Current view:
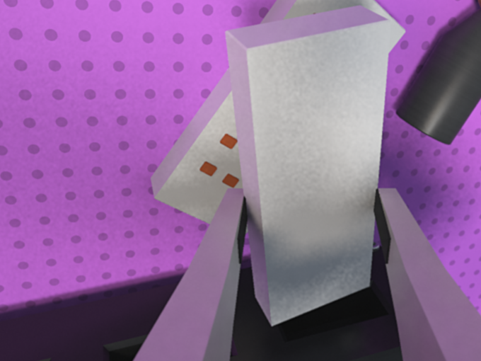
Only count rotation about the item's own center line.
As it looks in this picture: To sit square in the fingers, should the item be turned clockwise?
yes
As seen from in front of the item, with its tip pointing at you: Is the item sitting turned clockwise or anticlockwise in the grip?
clockwise
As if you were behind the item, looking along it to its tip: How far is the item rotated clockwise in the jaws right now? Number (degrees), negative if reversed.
-26
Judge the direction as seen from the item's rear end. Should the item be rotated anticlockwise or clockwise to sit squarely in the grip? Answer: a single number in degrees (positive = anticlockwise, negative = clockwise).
-26
